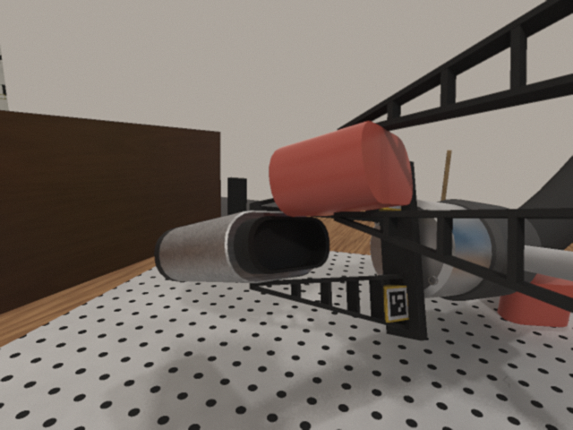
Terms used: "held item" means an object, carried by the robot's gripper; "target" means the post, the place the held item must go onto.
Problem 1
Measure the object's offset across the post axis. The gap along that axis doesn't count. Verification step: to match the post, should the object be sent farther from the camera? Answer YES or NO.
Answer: NO

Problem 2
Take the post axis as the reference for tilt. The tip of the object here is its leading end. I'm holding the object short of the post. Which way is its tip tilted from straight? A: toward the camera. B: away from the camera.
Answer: A

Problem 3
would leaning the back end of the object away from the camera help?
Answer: no

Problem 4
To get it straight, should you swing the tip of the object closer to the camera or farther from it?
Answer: farther

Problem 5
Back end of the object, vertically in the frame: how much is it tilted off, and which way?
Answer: 2°, down

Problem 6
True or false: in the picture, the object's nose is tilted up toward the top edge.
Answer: True

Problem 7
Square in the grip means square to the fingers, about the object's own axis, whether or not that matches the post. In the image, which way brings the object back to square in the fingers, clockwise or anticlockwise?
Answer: clockwise

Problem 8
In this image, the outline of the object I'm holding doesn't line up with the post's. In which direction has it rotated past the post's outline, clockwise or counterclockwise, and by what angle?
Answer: Counterclockwise, 3°.

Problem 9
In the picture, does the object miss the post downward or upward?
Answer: It misses upward in the picture.

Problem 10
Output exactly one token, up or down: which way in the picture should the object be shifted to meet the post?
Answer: down

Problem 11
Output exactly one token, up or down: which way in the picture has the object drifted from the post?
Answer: up
